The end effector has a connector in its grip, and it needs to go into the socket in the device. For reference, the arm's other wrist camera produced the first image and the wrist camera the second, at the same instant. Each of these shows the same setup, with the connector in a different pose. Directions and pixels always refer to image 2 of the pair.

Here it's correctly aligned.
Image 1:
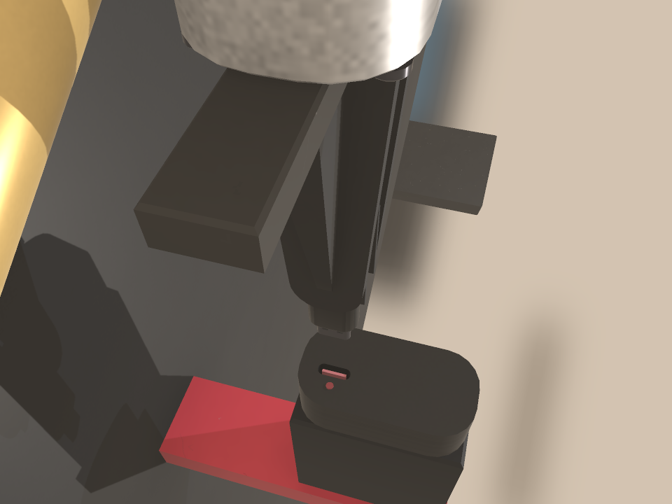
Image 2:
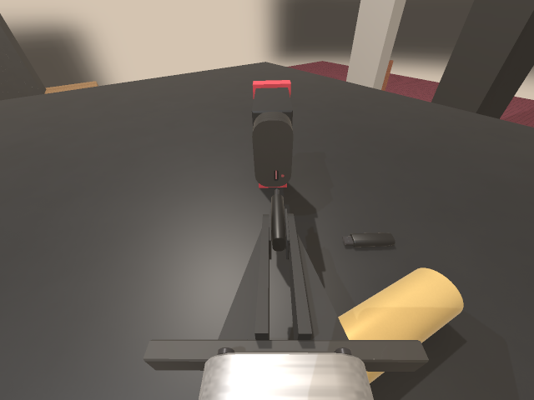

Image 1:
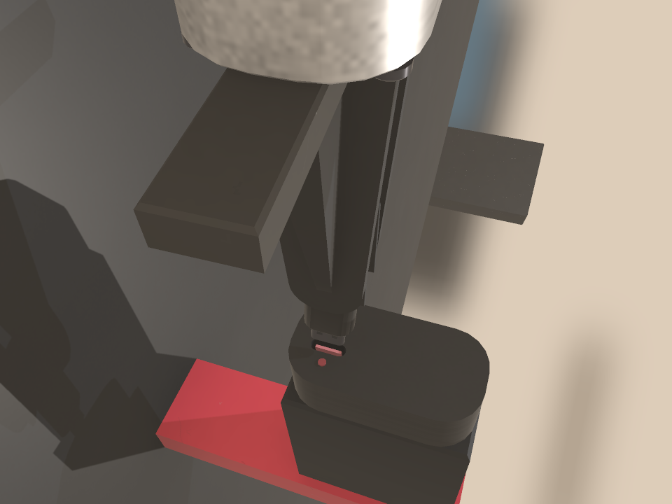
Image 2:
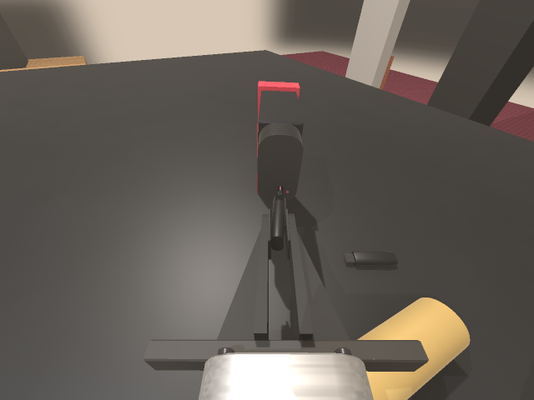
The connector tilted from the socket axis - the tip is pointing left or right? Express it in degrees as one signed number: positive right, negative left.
3.4
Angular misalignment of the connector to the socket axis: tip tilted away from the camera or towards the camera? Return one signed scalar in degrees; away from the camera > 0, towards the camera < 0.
5.3
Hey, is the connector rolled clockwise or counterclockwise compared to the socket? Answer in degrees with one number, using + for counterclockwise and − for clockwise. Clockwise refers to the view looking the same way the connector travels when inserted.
3.6
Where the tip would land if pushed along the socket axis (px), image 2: [279, 191]
